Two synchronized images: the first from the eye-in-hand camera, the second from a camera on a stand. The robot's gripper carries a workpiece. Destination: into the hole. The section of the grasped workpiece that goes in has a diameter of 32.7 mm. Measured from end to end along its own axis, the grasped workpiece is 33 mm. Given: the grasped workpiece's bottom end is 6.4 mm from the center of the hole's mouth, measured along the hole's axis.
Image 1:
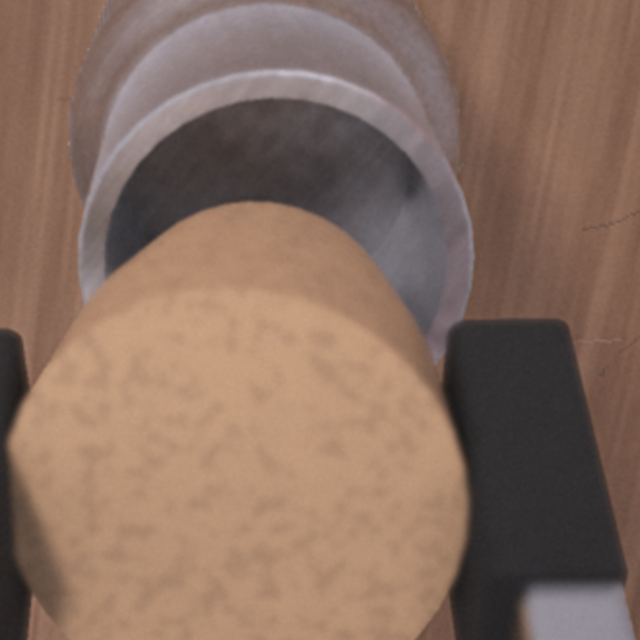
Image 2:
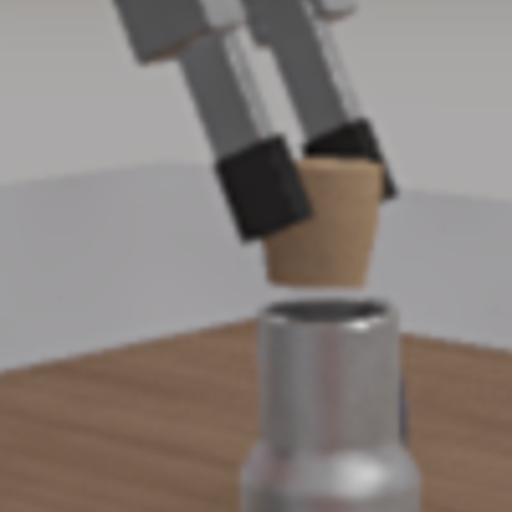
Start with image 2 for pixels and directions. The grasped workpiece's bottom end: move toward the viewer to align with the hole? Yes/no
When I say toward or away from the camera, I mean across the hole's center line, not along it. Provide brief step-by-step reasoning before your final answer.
Image 2: leading end at (316, 284), hole at (327, 310)
Image 1: leading end at (256, 336), hole at (275, 264)
Let g be the gap along the axis, d the offset away from image 2's camera, and s the offset to the right in image 2
s ≈ -3.1 mm
In image 2 it looks 7.1 mm out along the axis: 0.98 g + 0.19 d = 7.1
In image 1 it looks -2.3 mm across the axis (right is positive): -0.88 d - 0.47 s = -2.3
Solving: g = 6.4 mm, d = 4.3 mm
So: yes
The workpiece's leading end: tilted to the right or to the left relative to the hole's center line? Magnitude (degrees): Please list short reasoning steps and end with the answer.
Leading end at (316, 284)
30 mm back along its center line: (319, 174)
If it were straight, that would be at (314, 175)
The difference has a component of 4.4 px to the right
At about 3.67 px/mm, that's 4.4 / 3.67 = 1.2 mm
Its tail end leans asin(1.2 / 30) = 2° that way, so its leading end points to the left
So: left, 2 deg
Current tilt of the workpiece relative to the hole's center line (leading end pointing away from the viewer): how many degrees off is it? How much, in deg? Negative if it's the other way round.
-4
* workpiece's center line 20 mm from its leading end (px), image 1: (243, 429)
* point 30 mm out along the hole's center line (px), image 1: (287, 392)
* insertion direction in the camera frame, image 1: [0.02, -0.27, 0.96]
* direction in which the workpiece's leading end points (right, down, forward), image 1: [0.09, -0.27, 0.96]
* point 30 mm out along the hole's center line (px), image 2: (326, 200)
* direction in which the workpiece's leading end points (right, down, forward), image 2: [-0.03, 1.00, -0.01]
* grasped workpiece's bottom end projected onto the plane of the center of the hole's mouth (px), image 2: (316, 307)
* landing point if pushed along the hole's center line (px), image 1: (255, 311)
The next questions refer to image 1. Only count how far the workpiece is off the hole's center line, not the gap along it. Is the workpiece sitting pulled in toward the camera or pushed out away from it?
Pushed out away from the camera, 4.8 mm.
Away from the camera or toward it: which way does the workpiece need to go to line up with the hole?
toward
